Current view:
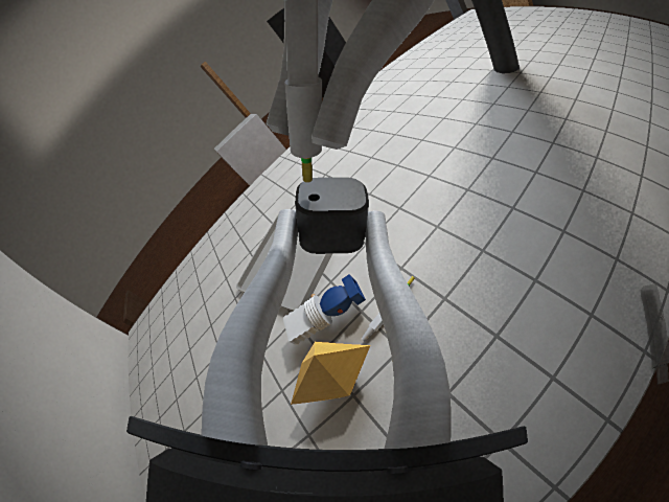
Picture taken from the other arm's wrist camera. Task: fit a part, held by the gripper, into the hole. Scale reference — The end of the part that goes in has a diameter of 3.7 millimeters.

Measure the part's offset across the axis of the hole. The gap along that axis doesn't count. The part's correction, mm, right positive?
2.0 mm

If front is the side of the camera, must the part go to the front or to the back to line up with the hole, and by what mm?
To the front, 2.9 mm.

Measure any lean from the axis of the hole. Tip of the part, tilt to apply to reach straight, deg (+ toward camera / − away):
3°

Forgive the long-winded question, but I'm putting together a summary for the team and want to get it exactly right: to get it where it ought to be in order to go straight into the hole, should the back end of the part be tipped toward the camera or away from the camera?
Away

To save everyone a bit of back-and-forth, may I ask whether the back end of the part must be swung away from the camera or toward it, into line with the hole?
Away
